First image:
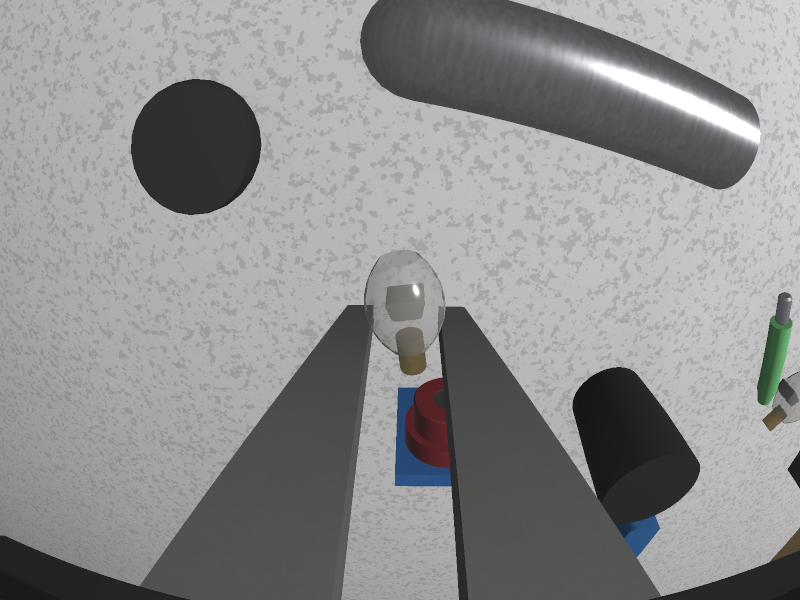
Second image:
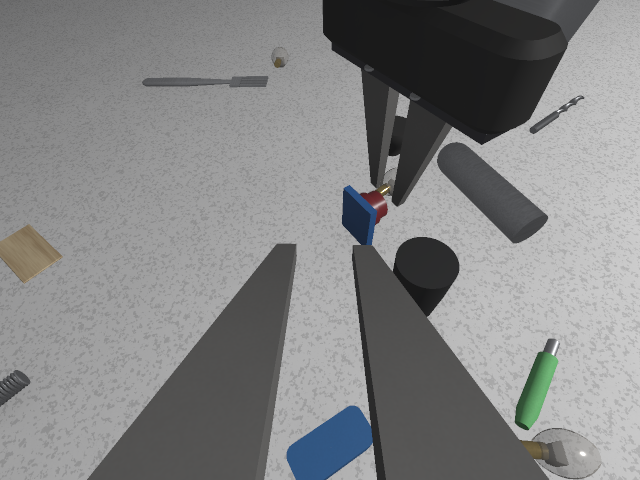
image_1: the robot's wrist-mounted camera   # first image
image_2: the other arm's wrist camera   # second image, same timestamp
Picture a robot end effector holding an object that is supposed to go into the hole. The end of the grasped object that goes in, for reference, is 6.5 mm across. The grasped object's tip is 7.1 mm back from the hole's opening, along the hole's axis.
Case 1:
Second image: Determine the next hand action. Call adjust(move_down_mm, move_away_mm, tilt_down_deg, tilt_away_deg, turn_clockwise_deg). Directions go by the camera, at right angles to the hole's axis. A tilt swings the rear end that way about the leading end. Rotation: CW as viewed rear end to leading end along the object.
adjust(5.6, -8.0, 6, -4, 0)
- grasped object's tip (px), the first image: [413, 367]
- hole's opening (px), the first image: [449, 398]
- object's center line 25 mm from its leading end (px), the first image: [400, 275]
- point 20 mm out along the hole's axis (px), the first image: [455, 331]
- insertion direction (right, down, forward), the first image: [-0.01, 0.88, 0.48]
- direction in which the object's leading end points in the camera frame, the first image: [0.13, 0.87, 0.47]
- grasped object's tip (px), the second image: [377, 194]
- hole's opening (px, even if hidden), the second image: [378, 203]
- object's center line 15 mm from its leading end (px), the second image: [392, 183]
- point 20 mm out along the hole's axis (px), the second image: [402, 190]
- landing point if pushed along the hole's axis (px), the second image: [369, 198]
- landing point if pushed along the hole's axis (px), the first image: [412, 389]
